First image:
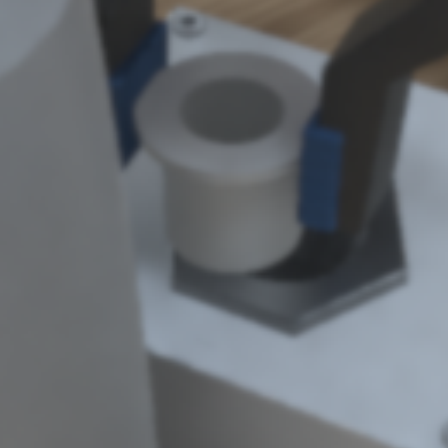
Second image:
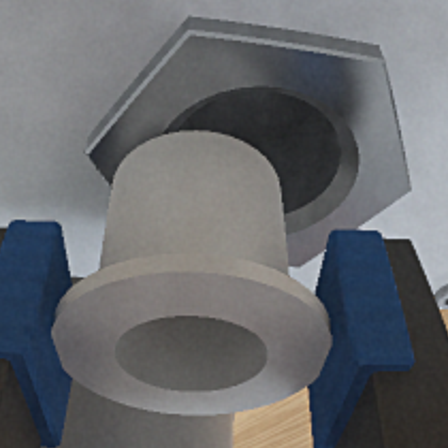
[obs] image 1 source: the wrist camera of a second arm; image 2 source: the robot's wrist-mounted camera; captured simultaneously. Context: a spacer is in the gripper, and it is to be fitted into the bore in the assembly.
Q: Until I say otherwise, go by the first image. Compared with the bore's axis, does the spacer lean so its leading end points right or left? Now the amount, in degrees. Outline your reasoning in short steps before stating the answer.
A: Leading end at (233,225)
20 mm back along its center line: (232,128)
If it were straight, that would be at (232,129)
The difference has a component of 0.1 px left
At about 6.61 px/mm, that's 0.1 / 6.61 = 0.0 mm
Its tail end leans asin(0.0 / 20) = 0° that way
Answer: 0°
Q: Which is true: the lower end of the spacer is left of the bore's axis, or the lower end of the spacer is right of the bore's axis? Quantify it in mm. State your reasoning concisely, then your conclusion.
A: Leading end at (233,225), bore at (286,224)
Gap along the axis ≈ 0.8 mm
Pushed straight in, it lands at (233,228)
Its miss has a component of 52.7 px left
Scale that way ≈ 6.28 px/mm
Offset = 52.7 / 6.28 = 8.4 mm
Answer: left, 8.4 mm
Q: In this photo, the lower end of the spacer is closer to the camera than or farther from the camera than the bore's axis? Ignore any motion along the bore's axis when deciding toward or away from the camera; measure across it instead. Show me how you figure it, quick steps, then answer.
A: The first image: leading end at (233,225), bore at (286,224)
The second image: leading end at (196,196), bore at (256,171)
Let g be the gap along the axis, d the offset away from the first image's camera, and s the offset to the right in the first image
s ≈ -8.4 mm
In the first image it looks -0.2 mm out along the axis: 0.72 g + 0.69 d + 0.01 s = -0.2
In the second image it looks 2.5 mm out along the axis: 0.69 g - 0.71 d - 0.15 s = 2.5
Solving: g = 0.8 mm, d = -1.0 mm
Answer: closer
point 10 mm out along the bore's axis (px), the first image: (286,178)
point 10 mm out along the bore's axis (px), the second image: (261,232)
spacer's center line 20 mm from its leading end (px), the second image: (192,330)
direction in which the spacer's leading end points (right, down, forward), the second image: [0.07, -0.77, 0.63]
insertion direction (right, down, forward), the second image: [0.06, -0.78, 0.62]
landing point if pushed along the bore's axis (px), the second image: (196,192)
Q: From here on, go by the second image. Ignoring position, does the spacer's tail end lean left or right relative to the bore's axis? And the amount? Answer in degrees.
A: 0°
